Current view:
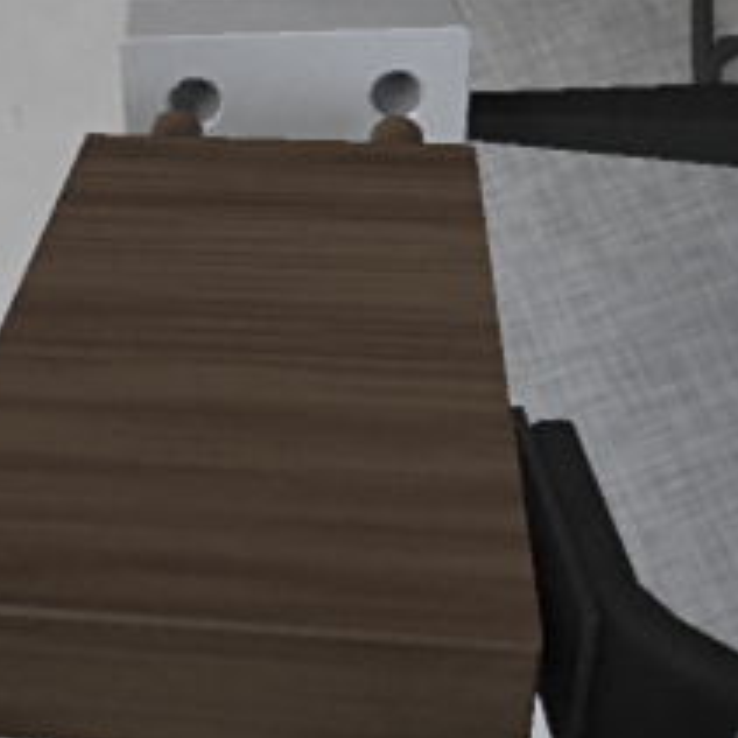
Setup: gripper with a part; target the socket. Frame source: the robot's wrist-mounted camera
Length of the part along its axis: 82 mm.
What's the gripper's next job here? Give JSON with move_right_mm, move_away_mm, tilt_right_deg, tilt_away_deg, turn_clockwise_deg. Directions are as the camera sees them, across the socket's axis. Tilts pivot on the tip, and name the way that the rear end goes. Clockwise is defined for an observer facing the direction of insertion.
{"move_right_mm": 1.9, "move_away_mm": 2.0, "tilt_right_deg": 8, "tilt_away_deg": 0, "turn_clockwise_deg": 0}

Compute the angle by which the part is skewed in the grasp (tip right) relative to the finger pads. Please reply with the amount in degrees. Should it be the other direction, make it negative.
8

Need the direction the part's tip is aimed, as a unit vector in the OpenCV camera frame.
[0.11, -0.45, 0.88]

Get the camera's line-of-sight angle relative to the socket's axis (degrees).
25°

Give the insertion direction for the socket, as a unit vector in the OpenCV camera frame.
[-0.02, -0.44, 0.90]

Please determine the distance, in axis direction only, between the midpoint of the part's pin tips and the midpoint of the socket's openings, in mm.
13.3 mm

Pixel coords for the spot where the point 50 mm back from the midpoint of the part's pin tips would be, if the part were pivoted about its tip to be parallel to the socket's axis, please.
(324,388)

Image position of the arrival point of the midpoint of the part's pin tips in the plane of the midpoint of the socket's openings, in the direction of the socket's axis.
(279,88)
